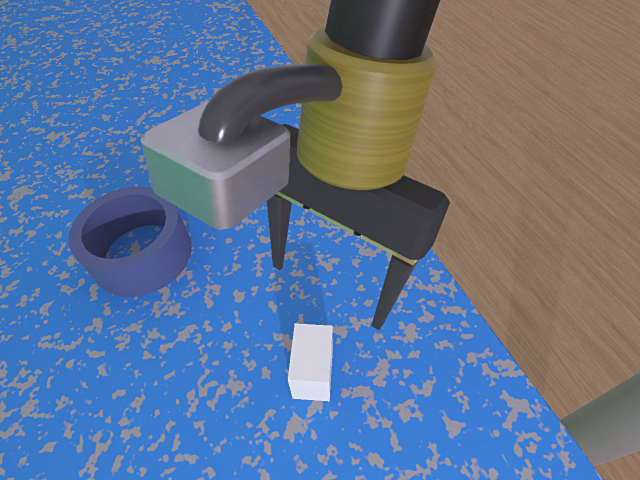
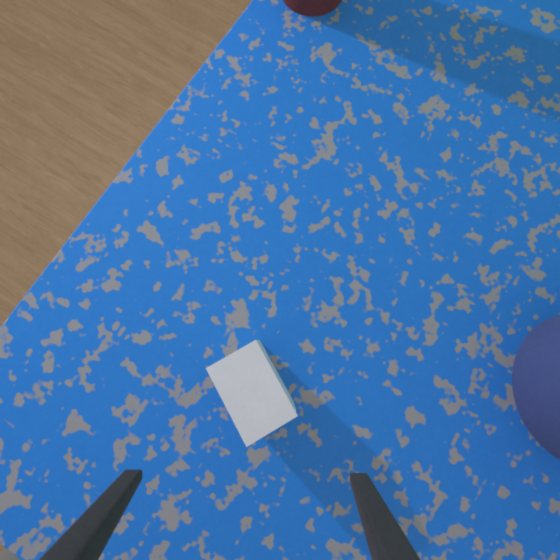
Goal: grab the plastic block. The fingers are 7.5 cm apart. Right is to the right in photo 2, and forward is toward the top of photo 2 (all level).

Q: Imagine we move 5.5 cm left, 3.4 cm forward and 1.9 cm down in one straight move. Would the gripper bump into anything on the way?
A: No.

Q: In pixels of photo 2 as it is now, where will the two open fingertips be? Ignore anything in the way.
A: (36, 373) and (211, 375)

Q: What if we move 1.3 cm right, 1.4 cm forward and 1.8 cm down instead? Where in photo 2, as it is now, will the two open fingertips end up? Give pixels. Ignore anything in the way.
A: (192, 423) and (371, 425)

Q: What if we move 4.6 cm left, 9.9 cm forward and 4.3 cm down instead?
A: (100, 242) and (241, 245)

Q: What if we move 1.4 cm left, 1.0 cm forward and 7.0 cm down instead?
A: (164, 409) and (298, 411)

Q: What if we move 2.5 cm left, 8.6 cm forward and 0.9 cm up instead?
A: (83, 237) and (281, 241)
